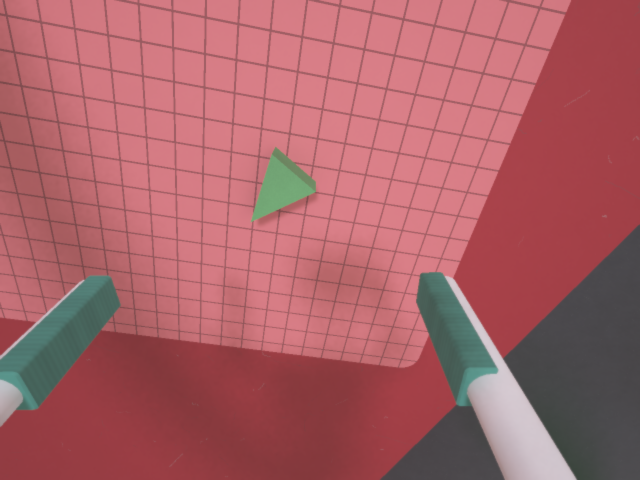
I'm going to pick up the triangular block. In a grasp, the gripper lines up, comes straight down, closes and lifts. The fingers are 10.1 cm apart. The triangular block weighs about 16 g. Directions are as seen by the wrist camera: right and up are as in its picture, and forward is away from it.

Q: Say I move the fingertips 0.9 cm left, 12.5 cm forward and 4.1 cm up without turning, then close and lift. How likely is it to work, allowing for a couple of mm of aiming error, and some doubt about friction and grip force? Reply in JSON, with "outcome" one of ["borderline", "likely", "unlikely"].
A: {"outcome": "likely"}

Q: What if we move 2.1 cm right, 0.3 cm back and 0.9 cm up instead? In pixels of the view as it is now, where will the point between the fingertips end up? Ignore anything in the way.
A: (329, 262)

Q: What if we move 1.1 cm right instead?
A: (299, 289)
